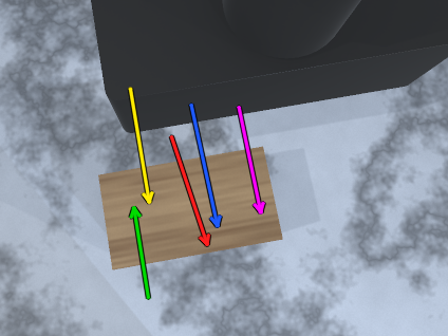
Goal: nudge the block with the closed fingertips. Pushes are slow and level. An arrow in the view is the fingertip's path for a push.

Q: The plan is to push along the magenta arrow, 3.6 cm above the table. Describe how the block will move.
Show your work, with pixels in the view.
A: The push goes from (238, 107) to (260, 212).
In the view, it goes mostly down.
The center of mass is at (188, 212).
The push's line passes right of the center of mass.
Pushing down, right of the center of mass, turns it clockwise.
Answer: It slides, and turns clockwise by about 35° (seen from above).
